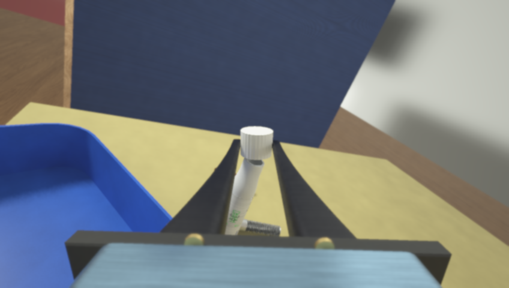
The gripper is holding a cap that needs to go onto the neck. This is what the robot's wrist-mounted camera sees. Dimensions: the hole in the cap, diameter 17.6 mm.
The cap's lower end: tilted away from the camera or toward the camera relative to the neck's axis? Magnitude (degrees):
Toward, 4 degrees
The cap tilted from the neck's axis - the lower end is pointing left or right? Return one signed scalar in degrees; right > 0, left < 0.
+18
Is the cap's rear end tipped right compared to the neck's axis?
No
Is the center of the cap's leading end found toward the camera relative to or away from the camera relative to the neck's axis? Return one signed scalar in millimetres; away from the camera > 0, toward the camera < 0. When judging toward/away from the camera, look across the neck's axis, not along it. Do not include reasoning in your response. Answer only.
-2.3
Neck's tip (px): [254, 160]
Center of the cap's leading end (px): [255, 154]
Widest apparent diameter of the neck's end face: 21 px
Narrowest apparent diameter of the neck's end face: 10 px
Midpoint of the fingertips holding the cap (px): [256, 142]
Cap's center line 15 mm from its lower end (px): [256, 134]
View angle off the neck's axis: 63 degrees
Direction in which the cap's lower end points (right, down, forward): [-0.03, 0.95, 0.31]
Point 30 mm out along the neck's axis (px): [268, 125]
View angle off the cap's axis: 70 degrees
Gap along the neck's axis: 6.4 mm
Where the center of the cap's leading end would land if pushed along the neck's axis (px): [253, 161]
